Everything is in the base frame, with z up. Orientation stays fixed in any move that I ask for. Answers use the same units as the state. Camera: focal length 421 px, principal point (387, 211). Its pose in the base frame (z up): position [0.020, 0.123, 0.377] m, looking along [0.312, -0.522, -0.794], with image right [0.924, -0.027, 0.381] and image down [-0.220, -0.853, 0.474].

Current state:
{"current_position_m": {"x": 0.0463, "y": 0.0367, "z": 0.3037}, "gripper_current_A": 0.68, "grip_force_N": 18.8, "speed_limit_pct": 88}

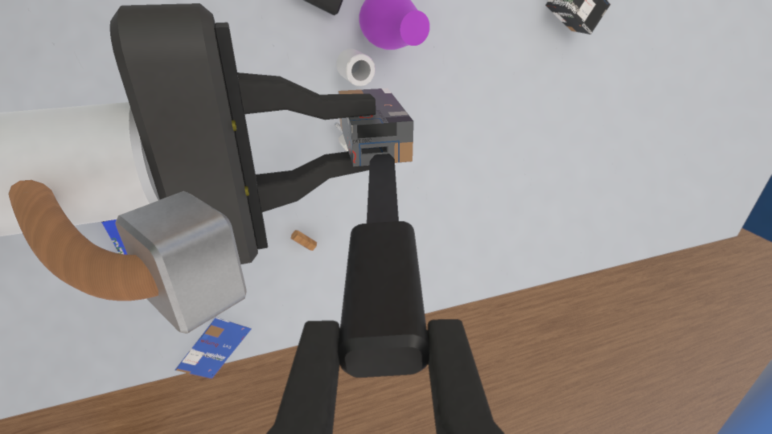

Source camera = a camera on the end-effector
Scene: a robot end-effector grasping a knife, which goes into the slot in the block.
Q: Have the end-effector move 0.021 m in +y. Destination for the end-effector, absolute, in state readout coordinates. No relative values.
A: {"x": 0.0463, "y": 0.0577, "z": 0.3037}

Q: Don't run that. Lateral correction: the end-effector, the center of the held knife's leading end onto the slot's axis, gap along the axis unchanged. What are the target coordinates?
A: {"x": 0.0439, "y": 0.0356, "z": 0.3033}
